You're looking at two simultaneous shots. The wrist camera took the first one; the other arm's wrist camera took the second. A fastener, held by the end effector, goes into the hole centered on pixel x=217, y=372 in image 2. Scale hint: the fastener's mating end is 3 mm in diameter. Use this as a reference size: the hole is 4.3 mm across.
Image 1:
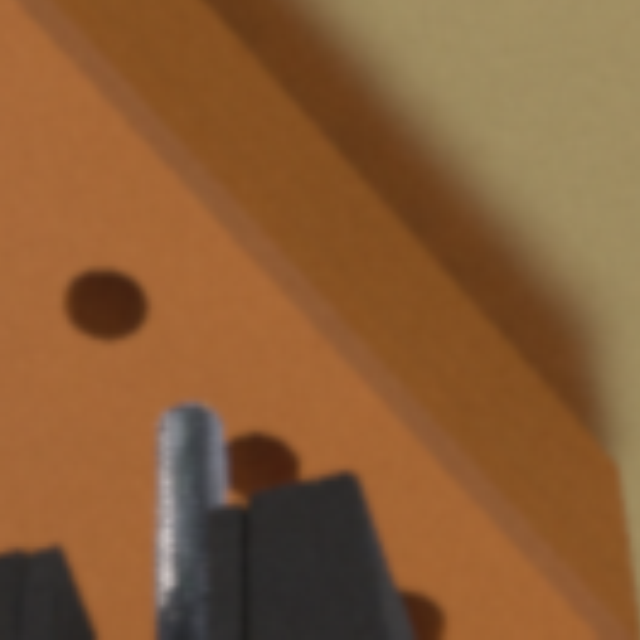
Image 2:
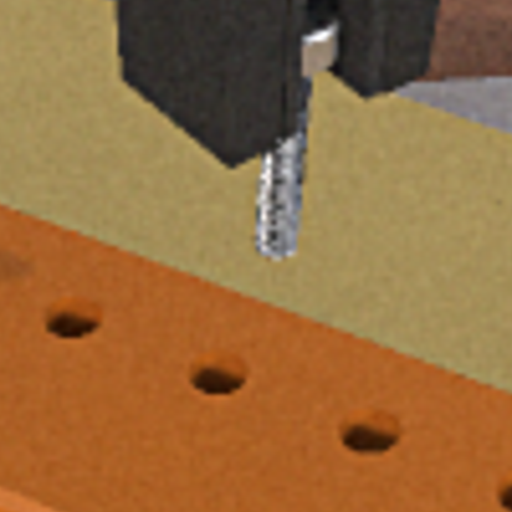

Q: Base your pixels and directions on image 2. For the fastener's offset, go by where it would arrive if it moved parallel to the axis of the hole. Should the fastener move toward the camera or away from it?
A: toward
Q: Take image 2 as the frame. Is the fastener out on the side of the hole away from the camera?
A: Yes
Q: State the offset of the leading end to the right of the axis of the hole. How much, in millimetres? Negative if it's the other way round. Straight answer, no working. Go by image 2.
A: 4.3
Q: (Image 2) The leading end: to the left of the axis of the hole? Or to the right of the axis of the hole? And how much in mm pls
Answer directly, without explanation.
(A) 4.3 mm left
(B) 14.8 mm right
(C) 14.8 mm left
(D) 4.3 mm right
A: D
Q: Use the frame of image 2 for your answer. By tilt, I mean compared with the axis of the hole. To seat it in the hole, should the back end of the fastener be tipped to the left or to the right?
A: left
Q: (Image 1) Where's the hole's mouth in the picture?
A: x=105, y=304
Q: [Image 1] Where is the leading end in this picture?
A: x=190, y=427
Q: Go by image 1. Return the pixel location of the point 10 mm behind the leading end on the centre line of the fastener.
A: x=192, y=612
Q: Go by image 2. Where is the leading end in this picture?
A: x=275, y=246
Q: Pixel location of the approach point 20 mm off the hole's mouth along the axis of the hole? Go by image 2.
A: x=208, y=161
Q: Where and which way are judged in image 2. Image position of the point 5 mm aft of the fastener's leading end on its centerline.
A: x=280, y=189
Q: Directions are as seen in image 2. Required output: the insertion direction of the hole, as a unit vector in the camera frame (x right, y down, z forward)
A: [0.09, 0.66, 0.74]
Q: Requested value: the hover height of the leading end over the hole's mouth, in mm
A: 9.1 mm
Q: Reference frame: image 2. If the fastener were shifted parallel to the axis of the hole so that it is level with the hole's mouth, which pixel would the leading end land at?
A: x=277, y=339
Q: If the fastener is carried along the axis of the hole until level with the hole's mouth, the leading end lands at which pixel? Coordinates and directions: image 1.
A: x=208, y=287
